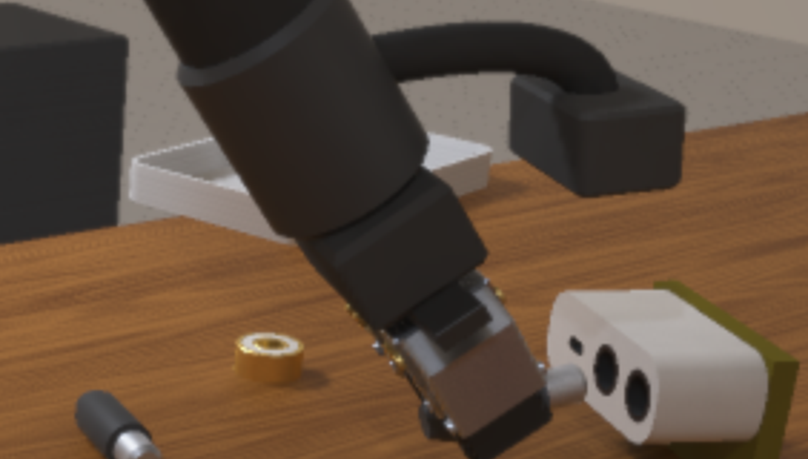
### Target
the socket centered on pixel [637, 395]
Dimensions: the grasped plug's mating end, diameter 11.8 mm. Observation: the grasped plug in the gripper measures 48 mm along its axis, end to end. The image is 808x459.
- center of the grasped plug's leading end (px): [582, 380]
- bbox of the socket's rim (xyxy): [627, 375, 647, 416]
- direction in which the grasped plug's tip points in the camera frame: [0.97, -0.26, 0.02]
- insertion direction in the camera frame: [0.99, -0.02, 0.15]
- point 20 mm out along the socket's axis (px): [575, 397]
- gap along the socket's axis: 22.0 mm
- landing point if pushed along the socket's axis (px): [652, 379]

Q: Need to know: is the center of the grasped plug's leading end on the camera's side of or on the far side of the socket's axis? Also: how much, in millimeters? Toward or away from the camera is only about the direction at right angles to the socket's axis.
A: camera's side, 8.9 mm

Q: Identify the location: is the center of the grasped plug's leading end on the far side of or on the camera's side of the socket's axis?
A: camera's side

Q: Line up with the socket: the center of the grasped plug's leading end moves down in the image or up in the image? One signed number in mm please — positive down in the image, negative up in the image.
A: 4.9

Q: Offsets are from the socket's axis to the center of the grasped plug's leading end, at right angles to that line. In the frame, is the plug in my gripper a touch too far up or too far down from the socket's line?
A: up

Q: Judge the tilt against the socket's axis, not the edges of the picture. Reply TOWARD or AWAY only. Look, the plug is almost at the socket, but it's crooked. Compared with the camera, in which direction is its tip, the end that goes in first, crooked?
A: TOWARD

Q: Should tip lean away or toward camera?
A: away

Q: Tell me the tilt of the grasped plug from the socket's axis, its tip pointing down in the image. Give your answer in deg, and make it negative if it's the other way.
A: -14

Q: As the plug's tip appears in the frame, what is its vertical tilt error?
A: Tip tilted up
